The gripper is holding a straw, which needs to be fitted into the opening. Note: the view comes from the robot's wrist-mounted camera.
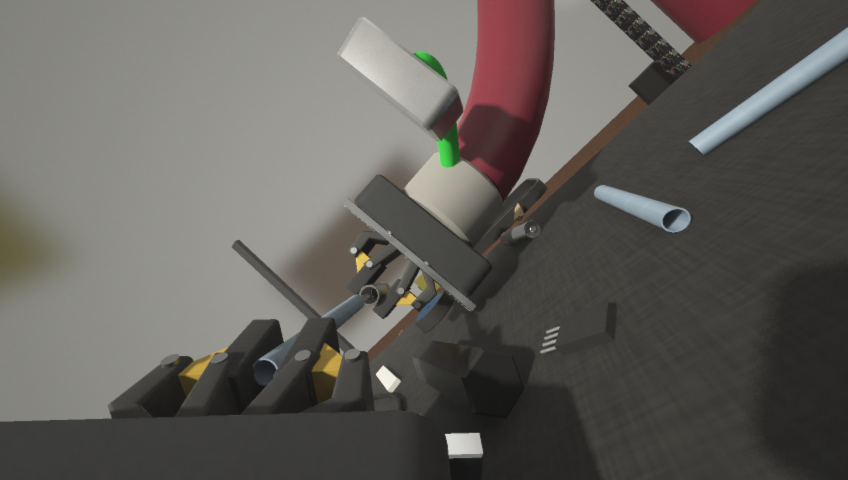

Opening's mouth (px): [369, 295]
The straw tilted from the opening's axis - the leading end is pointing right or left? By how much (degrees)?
3.2° right
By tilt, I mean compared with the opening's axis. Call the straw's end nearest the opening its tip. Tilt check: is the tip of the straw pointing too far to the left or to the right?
right
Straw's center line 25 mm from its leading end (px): [340, 314]
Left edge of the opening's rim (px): [360, 295]
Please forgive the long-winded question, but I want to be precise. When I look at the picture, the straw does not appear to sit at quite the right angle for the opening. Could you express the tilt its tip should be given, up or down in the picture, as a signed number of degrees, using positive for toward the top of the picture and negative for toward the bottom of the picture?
-8.5°
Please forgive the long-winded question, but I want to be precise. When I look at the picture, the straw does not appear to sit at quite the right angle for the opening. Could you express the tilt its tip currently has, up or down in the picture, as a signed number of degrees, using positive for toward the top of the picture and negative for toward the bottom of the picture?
+8.5°
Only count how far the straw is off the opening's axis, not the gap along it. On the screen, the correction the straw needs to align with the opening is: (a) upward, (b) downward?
(a) upward
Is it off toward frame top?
No
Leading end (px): [357, 302]
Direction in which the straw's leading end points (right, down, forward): [0.12, -0.06, 0.99]
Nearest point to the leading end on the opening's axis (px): [358, 299]
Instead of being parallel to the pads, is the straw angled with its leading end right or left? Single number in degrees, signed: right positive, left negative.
6.4
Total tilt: 9.0°
